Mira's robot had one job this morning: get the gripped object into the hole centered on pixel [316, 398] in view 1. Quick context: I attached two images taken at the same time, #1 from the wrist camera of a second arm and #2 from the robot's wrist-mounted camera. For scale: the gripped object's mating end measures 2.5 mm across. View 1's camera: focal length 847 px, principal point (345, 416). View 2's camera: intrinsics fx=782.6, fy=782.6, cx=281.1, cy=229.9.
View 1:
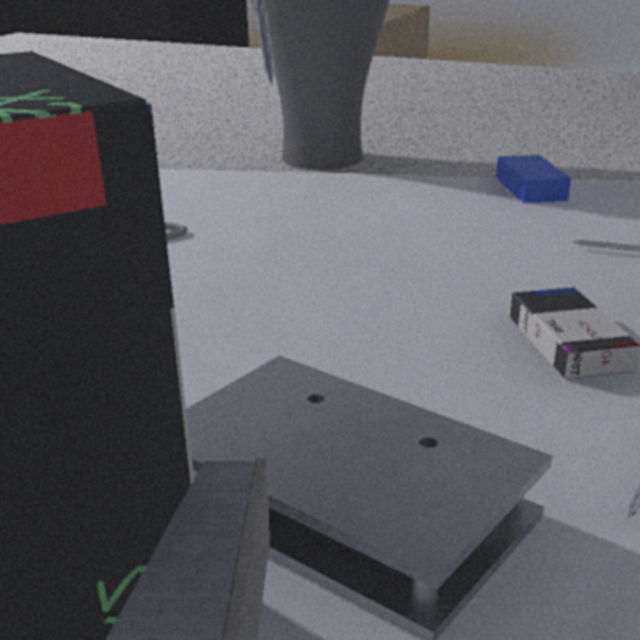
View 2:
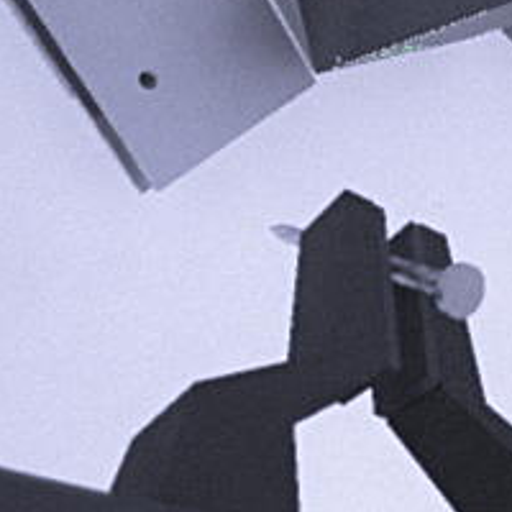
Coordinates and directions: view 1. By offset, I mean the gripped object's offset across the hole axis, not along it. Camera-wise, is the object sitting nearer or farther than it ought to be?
farther

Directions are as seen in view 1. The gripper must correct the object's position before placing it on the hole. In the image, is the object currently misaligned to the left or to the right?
To the left

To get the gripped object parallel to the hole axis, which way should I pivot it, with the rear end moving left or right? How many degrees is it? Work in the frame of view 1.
Right, 6°

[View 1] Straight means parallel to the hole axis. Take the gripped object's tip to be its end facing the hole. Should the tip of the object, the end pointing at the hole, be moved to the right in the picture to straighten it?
No

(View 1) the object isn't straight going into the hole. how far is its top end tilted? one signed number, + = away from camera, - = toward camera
+7°

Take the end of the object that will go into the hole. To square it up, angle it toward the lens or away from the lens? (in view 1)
Away from the lens
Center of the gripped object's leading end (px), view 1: (271, 84)
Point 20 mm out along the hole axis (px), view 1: (314, 322)
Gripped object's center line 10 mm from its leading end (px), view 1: (265, 36)
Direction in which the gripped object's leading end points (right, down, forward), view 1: [0.11, 0.90, 0.42]
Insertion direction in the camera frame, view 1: [0.00, 0.85, 0.53]
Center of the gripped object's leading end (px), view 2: (270, 228)
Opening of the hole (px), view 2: (148, 79)
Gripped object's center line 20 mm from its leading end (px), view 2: (348, 253)
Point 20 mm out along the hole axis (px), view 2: (176, 62)
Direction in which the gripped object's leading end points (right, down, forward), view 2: [-0.48, -0.16, 0.86]
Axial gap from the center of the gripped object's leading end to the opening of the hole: 65.2 mm
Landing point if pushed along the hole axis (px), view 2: (147, 226)
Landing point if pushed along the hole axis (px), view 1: (282, 341)
